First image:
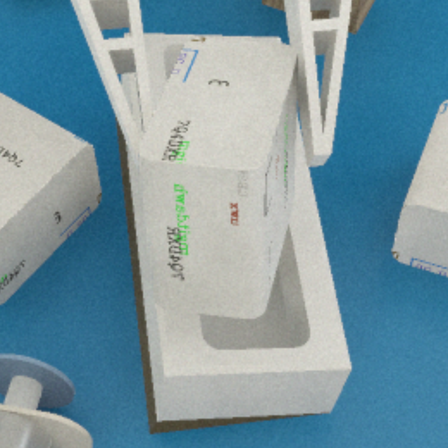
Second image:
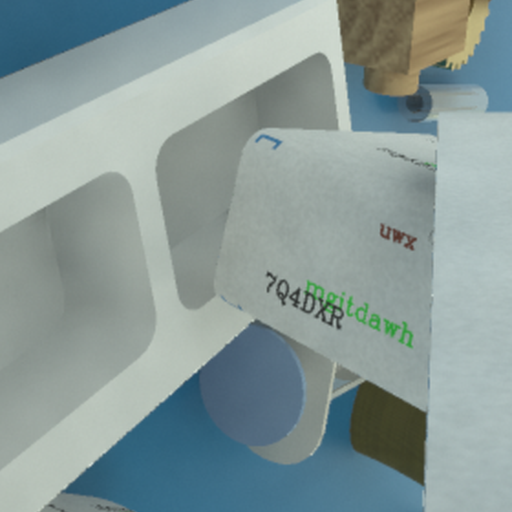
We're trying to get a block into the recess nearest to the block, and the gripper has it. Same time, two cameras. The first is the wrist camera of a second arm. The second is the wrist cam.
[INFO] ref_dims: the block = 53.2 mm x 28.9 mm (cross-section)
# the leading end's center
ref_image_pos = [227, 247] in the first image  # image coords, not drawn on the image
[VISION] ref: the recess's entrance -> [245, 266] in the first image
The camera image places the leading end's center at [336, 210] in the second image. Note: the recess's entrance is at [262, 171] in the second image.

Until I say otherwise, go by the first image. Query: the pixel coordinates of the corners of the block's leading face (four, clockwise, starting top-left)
[196, 182], [296, 193], [262, 321], [150, 308]

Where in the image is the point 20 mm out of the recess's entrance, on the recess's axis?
[257, 220]

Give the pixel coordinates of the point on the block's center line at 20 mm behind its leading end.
[225, 184]

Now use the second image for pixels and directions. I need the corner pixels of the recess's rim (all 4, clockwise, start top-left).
[150, 146], [328, 45], [346, 189], [183, 322]

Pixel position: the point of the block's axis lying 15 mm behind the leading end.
[402, 239]

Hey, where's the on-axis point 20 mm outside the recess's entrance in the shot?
[362, 182]

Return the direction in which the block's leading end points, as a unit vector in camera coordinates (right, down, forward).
[-0.74, -0.28, 0.61]

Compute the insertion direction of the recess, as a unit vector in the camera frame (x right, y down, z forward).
[-0.87, -0.07, 0.48]

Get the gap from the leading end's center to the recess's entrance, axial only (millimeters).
12

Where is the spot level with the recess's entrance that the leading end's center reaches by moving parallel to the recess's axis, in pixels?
[276, 203]

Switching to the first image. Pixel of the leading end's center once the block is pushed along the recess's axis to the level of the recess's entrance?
[221, 275]

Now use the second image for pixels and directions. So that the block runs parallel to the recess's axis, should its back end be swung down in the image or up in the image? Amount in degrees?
13° up

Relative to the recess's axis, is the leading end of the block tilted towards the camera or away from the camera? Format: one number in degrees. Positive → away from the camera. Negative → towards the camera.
9

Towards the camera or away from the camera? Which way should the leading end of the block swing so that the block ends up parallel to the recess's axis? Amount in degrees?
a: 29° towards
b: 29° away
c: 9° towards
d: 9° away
c

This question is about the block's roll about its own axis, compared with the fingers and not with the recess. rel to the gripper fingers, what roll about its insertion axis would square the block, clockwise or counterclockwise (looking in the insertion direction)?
counterclockwise

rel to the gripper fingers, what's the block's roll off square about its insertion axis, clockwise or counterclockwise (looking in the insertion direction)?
clockwise

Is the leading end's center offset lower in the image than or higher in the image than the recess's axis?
Lower

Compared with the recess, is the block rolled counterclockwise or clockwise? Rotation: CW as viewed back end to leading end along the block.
Clockwise

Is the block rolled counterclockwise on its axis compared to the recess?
No

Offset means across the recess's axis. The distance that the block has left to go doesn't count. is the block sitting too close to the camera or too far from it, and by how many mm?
too far from the camera, 6 mm

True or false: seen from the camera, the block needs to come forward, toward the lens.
True

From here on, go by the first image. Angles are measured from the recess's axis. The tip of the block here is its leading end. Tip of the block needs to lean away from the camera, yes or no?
Yes

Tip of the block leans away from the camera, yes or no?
No
